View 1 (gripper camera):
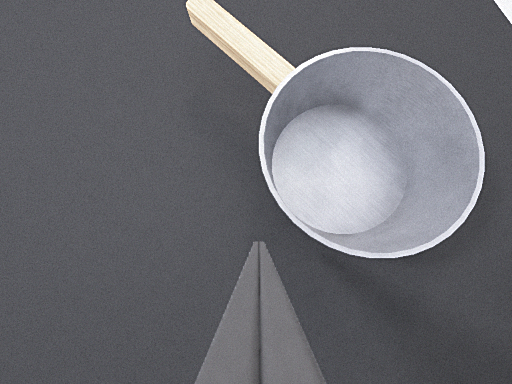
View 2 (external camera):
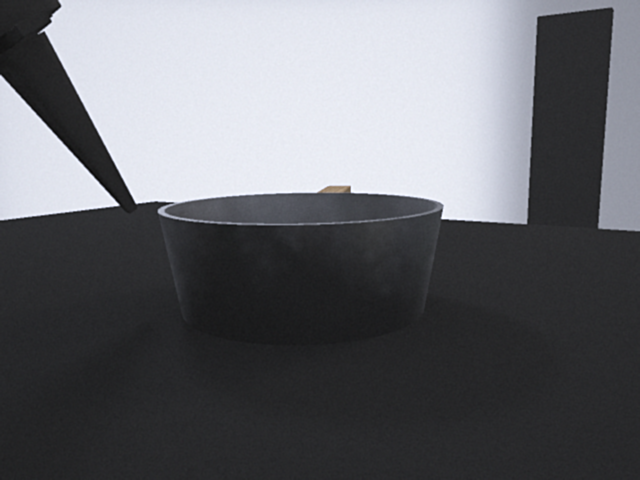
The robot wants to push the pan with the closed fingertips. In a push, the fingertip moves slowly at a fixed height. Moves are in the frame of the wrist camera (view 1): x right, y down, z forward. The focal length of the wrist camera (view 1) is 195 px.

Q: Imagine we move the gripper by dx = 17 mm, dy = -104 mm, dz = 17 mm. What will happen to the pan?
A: It slides, and turns clockwise by about 25° (seen from above).

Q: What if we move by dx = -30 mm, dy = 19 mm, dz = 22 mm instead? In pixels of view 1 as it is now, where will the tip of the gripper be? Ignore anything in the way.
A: [222, 260]

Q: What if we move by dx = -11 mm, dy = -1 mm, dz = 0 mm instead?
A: [244, 242]
